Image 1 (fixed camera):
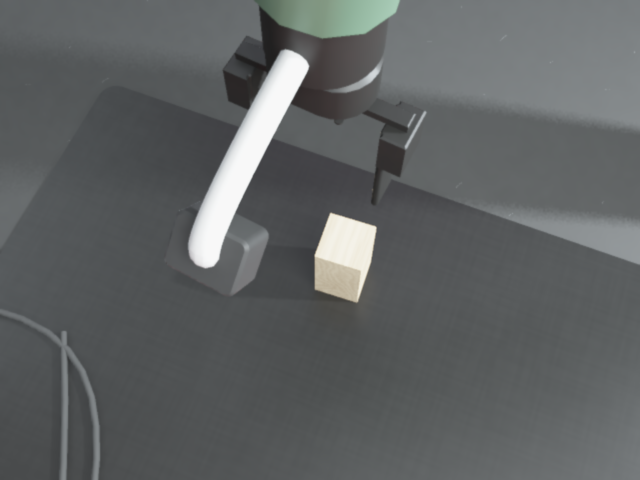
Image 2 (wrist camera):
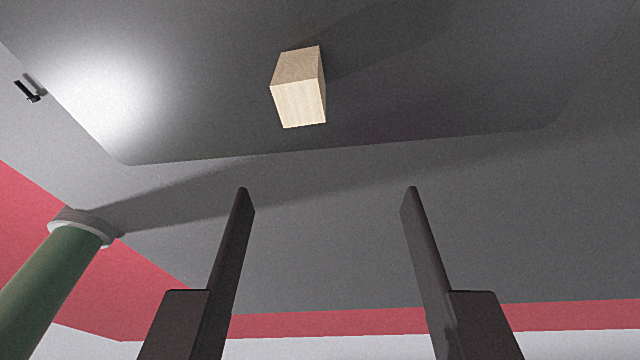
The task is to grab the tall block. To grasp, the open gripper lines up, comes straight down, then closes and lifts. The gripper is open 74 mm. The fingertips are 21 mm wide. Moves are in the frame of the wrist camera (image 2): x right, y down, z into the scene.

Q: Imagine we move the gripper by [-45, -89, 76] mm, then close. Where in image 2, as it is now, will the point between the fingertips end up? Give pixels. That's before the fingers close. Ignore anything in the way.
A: [268, 80]

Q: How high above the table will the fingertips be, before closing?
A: 38 mm

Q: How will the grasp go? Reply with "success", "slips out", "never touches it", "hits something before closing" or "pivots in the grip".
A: hits something before closing

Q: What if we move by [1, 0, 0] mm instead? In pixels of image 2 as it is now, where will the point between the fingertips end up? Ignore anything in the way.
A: [328, 199]

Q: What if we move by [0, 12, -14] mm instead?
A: [327, 230]

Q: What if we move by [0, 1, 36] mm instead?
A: [325, 197]

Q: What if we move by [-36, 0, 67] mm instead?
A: [277, 192]

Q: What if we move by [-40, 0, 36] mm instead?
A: [261, 195]

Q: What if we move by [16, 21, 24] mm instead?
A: [352, 232]

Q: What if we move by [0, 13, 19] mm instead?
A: [325, 219]

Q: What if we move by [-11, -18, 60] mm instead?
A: [309, 168]
